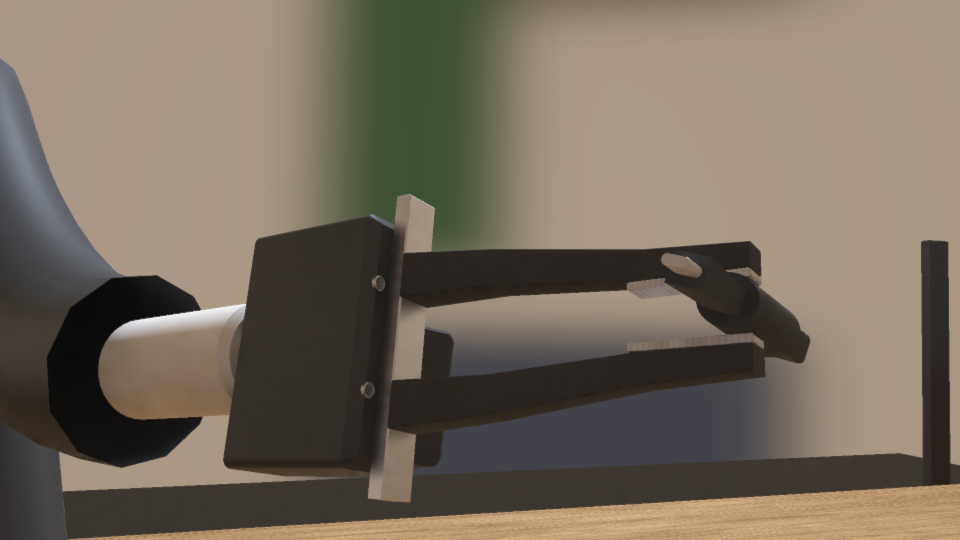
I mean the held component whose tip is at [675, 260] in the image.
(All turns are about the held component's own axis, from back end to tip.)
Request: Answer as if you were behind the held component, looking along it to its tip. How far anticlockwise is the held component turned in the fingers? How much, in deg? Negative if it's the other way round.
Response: 19
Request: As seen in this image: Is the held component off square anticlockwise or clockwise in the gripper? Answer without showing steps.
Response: Clockwise
